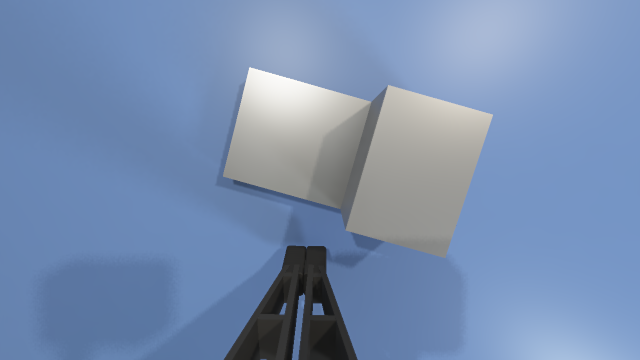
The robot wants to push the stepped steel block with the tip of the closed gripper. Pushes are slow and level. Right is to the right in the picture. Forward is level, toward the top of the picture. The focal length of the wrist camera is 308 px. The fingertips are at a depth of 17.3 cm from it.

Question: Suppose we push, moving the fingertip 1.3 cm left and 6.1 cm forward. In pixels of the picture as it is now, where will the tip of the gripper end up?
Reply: [282, 146]

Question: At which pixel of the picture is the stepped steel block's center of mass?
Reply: [366, 159]

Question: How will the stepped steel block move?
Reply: It slides, and turns clockwise by about 30° (seen from above).
